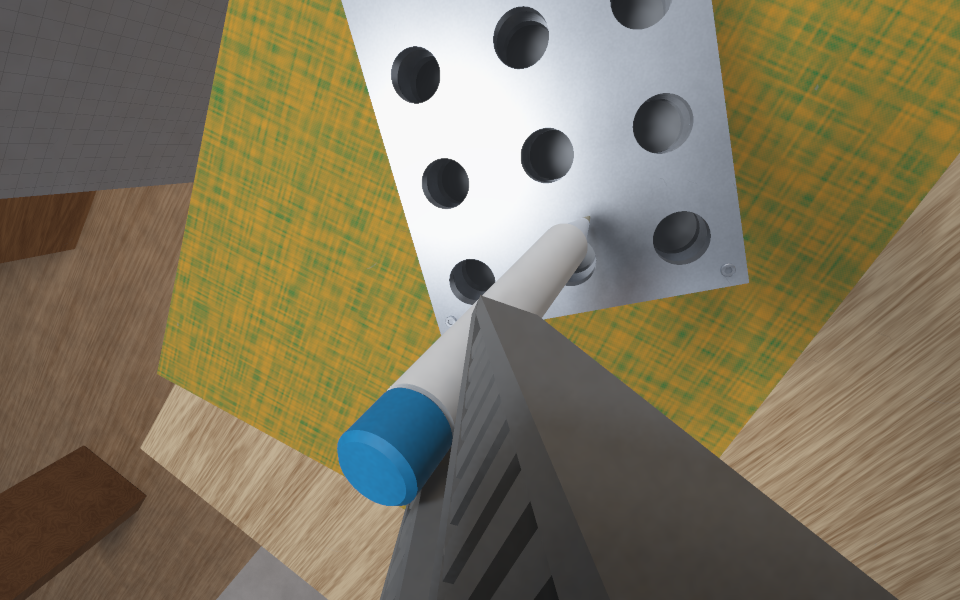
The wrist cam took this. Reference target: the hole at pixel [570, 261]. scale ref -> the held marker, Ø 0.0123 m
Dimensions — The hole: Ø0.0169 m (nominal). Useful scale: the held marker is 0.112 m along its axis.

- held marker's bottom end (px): (588, 217)
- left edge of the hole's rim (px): (544, 260)
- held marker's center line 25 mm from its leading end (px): (565, 244)
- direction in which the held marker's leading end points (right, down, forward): [0.42, -0.43, 0.80]
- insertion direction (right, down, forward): [0.23, -0.29, 0.93]
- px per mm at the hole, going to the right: 3.1
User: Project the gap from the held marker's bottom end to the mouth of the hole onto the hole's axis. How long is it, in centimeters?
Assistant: Hard to tell when looking along the axis: roughly 0.00 to 1.40 cm. A look from the side would settle it.
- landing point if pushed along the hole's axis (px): (588, 215)
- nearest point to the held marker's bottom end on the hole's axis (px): (569, 264)
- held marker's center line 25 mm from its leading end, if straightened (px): (586, 230)
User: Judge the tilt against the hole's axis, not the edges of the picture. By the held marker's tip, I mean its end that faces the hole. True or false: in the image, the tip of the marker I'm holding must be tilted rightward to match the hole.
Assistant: False
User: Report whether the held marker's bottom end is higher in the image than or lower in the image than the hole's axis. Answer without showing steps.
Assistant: higher
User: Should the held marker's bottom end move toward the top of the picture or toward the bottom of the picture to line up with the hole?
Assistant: down
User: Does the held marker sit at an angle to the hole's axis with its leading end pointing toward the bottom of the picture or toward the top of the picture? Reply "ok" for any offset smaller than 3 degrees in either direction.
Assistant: up
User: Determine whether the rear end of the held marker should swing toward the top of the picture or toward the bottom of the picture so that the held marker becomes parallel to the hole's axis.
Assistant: up
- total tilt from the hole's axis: 16 degrees
